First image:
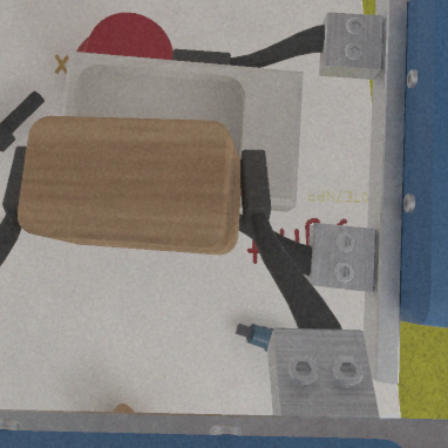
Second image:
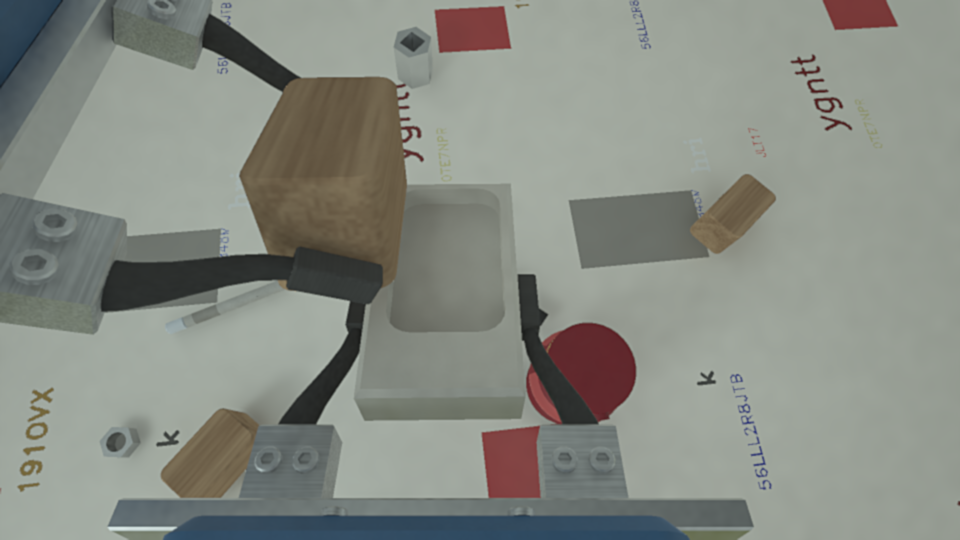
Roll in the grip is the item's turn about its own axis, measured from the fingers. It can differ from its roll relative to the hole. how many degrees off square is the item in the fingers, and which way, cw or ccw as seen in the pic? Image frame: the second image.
4° cw

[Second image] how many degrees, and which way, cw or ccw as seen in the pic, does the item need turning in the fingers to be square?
4° ccw

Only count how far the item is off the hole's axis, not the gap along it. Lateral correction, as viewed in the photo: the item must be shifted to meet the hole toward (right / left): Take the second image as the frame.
Right

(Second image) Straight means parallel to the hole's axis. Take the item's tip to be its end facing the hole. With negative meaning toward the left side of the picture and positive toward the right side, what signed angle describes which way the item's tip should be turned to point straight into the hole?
+2°

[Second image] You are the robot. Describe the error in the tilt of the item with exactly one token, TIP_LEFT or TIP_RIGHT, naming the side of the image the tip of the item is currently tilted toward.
TIP_LEFT

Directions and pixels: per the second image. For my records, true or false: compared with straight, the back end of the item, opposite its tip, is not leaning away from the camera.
False

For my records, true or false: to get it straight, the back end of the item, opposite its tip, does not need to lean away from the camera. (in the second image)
True

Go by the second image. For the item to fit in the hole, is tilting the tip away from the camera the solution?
Yes
